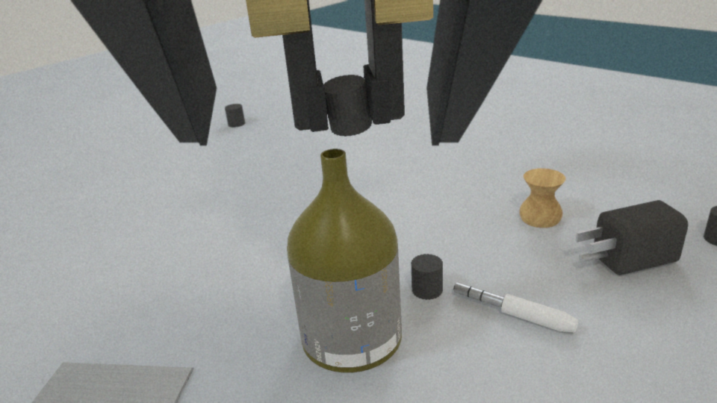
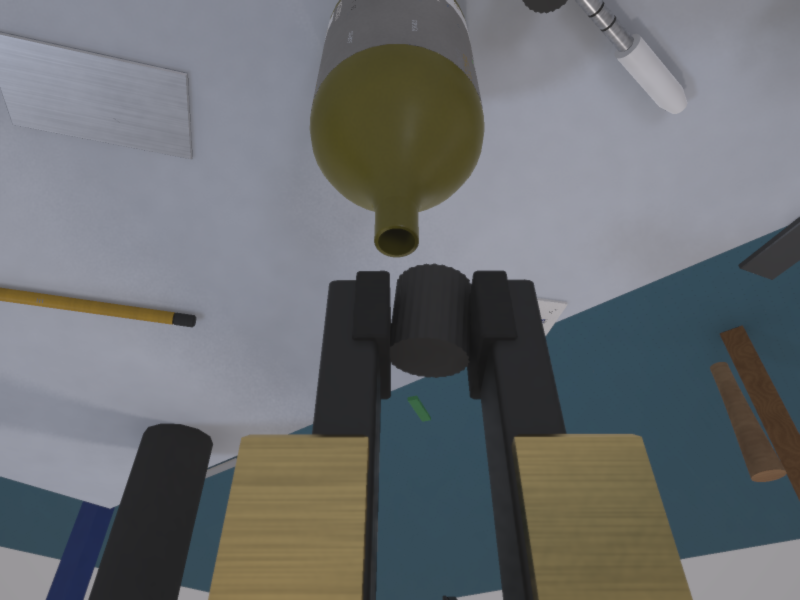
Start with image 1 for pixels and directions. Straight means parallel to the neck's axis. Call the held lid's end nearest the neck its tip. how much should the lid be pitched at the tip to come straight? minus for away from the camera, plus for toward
+6°
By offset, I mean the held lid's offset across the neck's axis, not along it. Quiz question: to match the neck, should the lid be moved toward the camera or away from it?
Away from it
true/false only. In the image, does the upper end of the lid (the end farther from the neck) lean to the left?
true
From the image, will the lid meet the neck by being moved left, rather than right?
Yes
